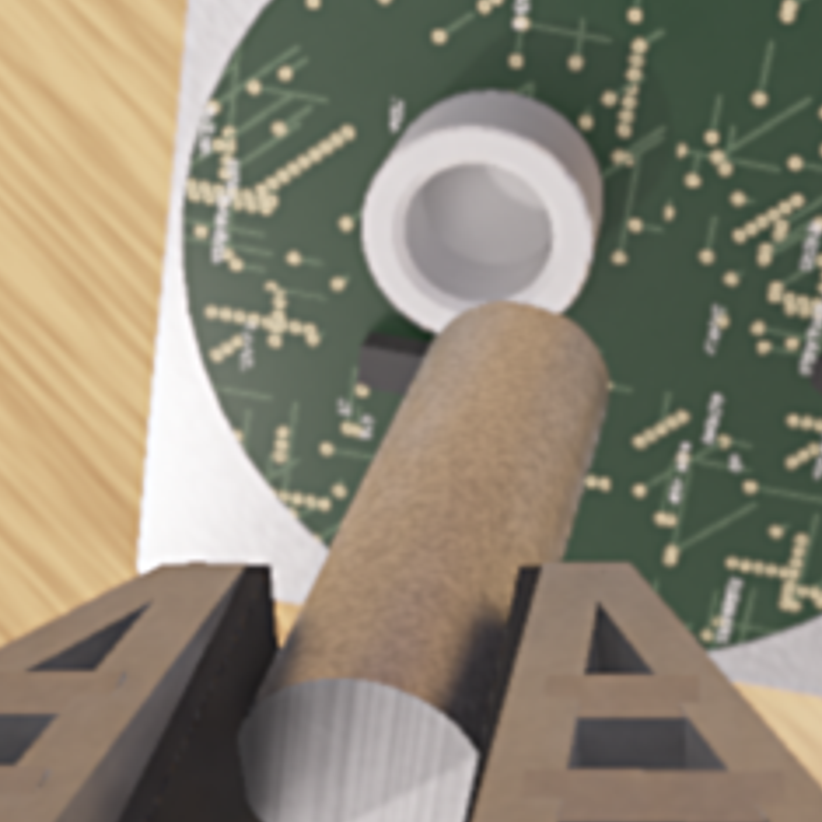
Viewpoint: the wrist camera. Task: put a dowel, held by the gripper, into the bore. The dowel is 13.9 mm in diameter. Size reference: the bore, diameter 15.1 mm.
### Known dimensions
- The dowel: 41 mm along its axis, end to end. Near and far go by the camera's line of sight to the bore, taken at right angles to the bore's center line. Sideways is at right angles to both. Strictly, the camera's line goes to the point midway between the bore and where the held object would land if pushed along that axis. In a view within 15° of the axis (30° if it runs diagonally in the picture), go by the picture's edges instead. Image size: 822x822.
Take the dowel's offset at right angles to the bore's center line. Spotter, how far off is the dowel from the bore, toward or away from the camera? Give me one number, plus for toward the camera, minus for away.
+9 mm
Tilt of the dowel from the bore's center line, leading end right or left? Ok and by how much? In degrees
Right, 2°
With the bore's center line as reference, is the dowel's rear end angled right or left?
Left
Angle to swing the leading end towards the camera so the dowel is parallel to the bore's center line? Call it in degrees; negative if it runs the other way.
-7
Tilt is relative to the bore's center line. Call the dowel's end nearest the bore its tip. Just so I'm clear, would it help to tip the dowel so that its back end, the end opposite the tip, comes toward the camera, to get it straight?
Yes
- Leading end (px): (517,382)
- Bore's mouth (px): (477,237)
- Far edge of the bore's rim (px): (453,302)
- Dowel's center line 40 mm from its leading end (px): (365,767)
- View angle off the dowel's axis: 34°
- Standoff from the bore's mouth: 45 mm
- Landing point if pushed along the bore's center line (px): (576,187)
